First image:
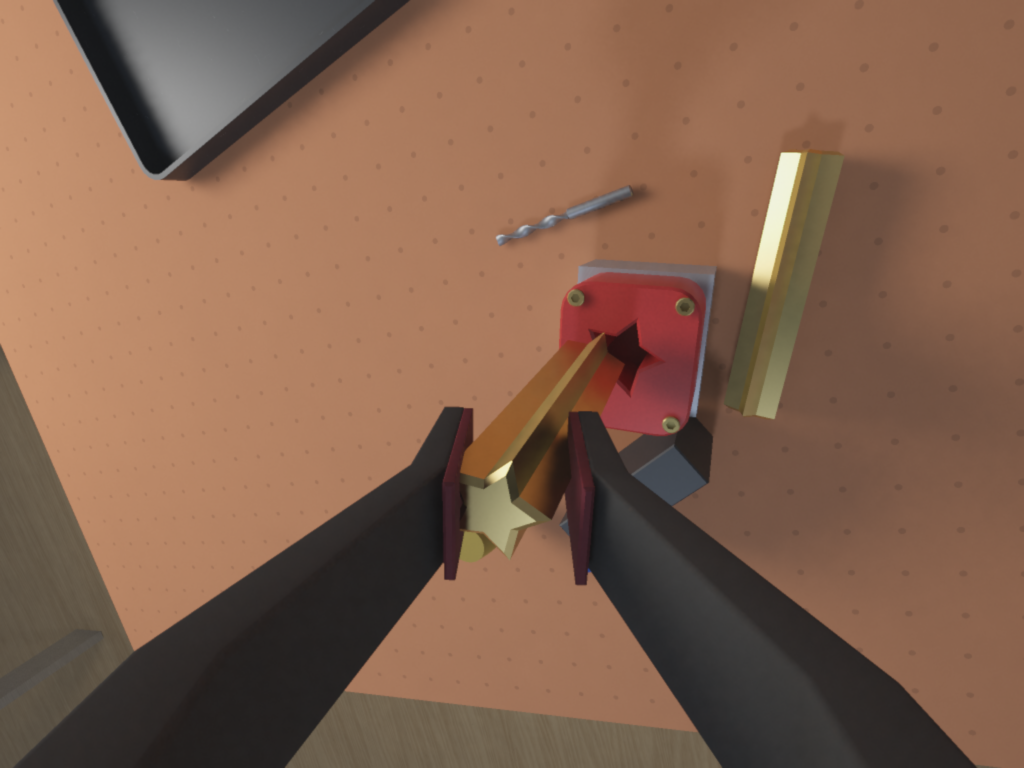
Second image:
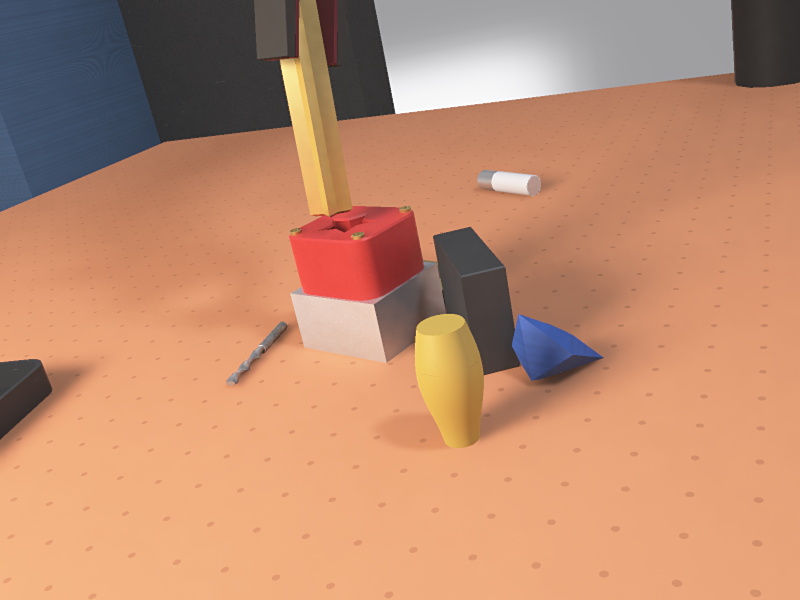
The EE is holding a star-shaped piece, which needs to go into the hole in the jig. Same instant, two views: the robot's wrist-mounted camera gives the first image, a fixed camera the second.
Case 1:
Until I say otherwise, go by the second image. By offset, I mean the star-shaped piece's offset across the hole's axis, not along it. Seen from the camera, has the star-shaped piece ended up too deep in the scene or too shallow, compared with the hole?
Too shallow
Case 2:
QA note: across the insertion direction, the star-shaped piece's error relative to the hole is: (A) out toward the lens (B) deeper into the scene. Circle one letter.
A
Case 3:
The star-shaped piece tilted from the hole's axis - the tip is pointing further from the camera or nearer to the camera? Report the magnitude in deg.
nearer, 1.0 degrees
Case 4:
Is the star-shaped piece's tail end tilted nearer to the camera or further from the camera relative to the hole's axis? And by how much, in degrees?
further, 1.0 degrees
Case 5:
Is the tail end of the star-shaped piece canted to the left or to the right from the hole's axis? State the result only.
right
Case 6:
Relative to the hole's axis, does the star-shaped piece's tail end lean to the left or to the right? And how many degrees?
right, 2.5 degrees
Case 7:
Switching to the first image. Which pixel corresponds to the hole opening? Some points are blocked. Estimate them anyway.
(621, 357)
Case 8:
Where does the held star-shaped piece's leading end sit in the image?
(593, 359)
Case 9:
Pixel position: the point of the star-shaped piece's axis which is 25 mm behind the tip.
(577, 383)
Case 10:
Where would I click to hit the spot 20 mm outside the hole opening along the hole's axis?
(609, 373)
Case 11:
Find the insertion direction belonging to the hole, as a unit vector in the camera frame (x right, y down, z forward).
[0.35, -0.29, 0.89]
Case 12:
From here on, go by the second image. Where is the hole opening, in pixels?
(347, 222)
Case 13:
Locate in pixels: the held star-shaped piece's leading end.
(332, 212)
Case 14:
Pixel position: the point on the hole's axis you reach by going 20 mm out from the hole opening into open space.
(338, 181)
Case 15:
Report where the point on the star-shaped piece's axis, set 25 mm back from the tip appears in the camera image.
(322, 158)
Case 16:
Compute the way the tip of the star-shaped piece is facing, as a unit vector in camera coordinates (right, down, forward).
[0.15, 0.92, 0.36]
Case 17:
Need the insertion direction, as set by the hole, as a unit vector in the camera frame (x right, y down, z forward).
[0.19, 0.91, 0.38]
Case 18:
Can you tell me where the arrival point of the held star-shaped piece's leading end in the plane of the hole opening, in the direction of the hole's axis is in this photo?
(336, 228)
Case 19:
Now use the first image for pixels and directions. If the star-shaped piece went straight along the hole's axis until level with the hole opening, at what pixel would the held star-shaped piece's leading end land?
(598, 353)
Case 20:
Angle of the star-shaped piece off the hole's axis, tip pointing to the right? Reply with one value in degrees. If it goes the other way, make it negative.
-2.5
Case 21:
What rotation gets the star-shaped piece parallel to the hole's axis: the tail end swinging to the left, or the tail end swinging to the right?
left
